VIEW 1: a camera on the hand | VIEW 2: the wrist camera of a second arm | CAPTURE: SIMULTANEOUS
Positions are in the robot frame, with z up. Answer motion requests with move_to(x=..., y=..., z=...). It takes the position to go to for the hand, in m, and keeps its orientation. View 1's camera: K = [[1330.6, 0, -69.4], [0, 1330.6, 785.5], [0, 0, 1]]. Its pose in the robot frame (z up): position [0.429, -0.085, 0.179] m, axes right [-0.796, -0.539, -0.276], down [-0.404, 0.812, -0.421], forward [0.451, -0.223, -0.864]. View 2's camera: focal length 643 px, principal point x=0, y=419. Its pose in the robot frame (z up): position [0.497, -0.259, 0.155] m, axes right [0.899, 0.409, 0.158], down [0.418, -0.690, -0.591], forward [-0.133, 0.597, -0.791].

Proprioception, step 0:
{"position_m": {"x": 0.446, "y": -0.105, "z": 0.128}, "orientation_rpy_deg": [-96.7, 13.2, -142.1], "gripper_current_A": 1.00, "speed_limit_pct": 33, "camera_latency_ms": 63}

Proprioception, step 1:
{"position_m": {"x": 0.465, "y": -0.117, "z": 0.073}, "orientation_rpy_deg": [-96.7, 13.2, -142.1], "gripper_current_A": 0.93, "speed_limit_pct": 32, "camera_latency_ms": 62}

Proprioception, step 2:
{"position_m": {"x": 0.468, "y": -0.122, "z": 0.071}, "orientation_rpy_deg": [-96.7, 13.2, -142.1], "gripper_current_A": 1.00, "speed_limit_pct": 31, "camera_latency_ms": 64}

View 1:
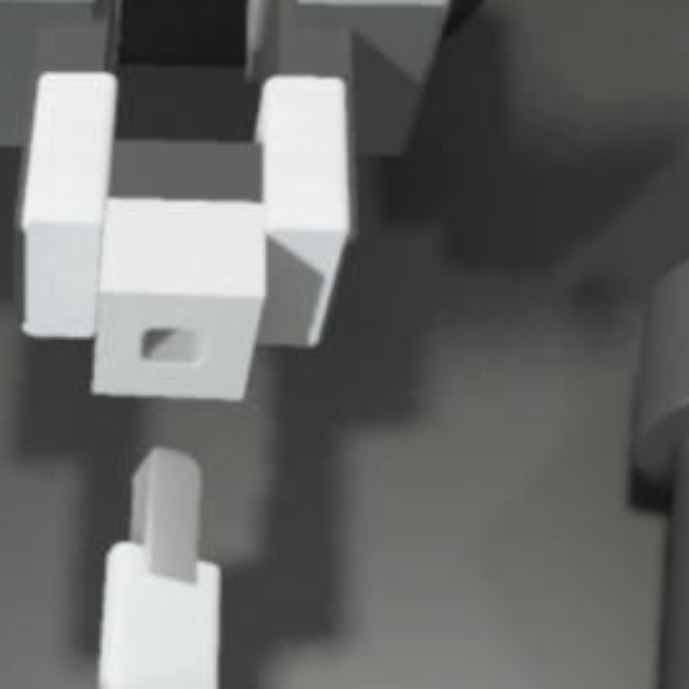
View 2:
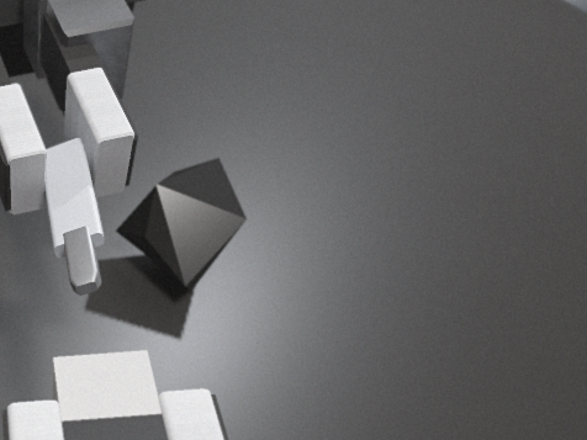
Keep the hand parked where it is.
move_to(x=0.468, y=-0.122, z=0.071)
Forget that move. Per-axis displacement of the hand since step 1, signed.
{"x": 0.003, "y": -0.005, "z": -0.002}
